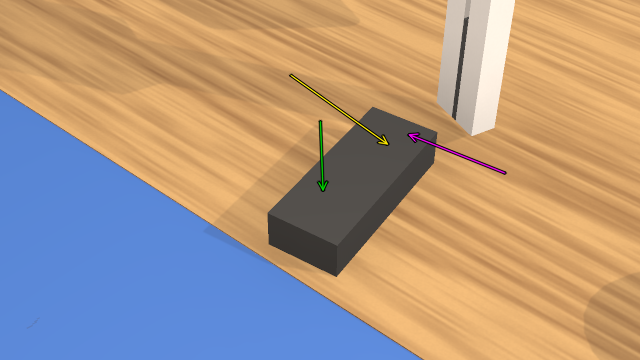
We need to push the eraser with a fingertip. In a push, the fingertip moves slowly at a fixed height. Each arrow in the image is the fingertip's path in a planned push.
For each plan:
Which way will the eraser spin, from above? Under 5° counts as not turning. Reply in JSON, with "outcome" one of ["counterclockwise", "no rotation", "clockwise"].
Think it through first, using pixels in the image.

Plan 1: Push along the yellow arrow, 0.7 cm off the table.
Center of mass: (355, 186)
Path: (290, 75) to (387, 143)
Looking along the push, its line passes 2.1 cm left of the center of mass.
Pushing on the left turns it clockwise.
Answer: {"outcome": "clockwise"}
